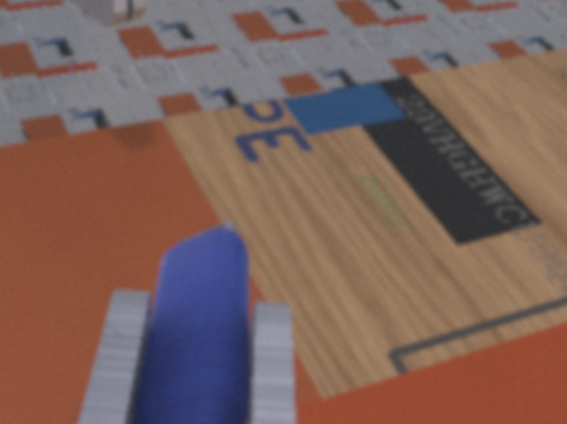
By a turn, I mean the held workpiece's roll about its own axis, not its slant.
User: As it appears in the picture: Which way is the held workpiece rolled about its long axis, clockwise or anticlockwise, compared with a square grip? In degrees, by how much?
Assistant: Anticlockwise, 29°
